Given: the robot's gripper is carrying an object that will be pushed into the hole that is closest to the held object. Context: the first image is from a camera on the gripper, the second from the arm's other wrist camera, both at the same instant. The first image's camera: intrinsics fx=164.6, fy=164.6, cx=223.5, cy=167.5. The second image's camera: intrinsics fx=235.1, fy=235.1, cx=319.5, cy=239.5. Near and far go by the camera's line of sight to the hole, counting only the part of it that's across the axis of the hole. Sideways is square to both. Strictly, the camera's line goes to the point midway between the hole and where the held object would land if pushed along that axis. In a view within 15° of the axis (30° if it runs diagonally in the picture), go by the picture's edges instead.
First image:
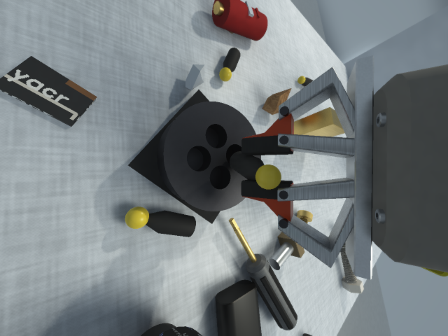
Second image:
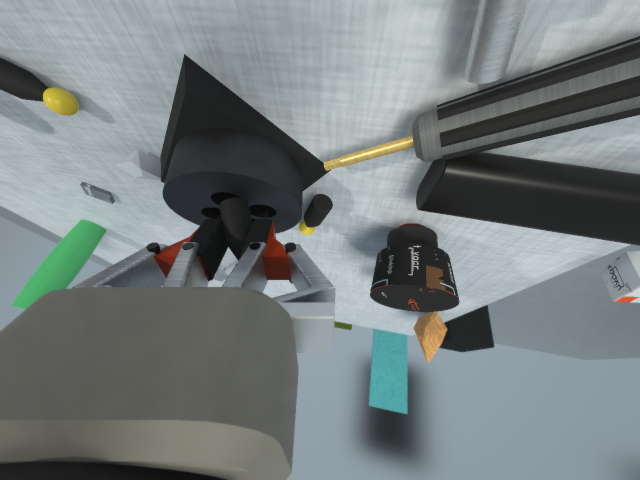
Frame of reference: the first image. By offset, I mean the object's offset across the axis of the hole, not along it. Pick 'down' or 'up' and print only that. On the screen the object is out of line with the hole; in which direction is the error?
down

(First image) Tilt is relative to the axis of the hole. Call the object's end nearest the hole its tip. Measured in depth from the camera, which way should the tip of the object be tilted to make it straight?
Toward the camera

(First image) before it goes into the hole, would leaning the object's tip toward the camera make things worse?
no

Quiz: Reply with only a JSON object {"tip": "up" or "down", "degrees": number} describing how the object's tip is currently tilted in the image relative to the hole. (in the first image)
{"tip": "up", "degrees": 13.8}

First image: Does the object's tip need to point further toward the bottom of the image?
Yes

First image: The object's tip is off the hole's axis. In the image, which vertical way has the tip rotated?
Up
